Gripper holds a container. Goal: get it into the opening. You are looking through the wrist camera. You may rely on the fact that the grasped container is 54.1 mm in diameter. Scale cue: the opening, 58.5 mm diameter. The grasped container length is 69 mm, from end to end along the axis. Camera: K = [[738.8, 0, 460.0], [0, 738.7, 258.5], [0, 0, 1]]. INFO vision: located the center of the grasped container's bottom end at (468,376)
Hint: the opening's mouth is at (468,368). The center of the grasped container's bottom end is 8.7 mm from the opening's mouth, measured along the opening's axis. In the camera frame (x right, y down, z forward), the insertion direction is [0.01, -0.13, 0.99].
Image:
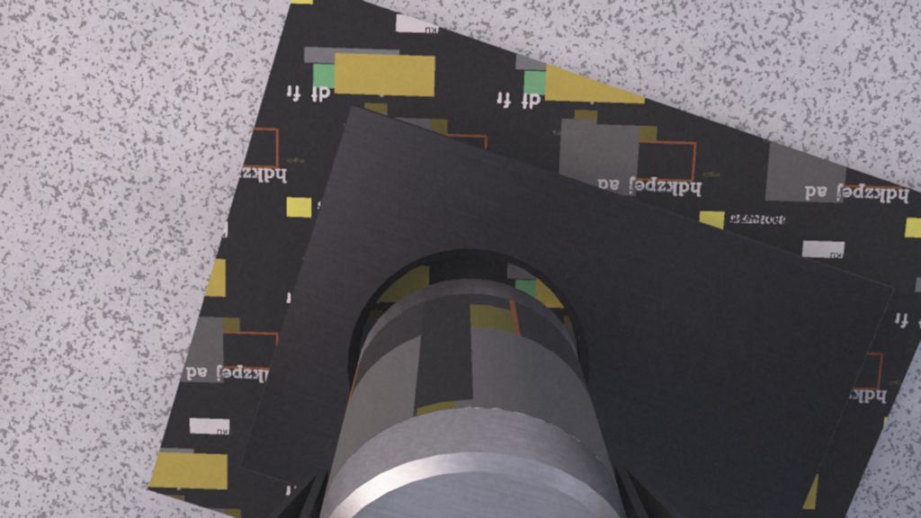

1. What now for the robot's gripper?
Tilt the container's tail end 14 degrees to the near side, pivoting on its leading end. Then slide it straight in.
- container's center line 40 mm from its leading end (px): (471,481)
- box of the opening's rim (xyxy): [355, 256, 581, 475]
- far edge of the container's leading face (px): (469,460)
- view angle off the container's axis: 31 degrees
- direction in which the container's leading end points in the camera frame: [0.00, -0.37, 0.93]
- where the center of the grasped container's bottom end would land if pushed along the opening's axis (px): (468,366)
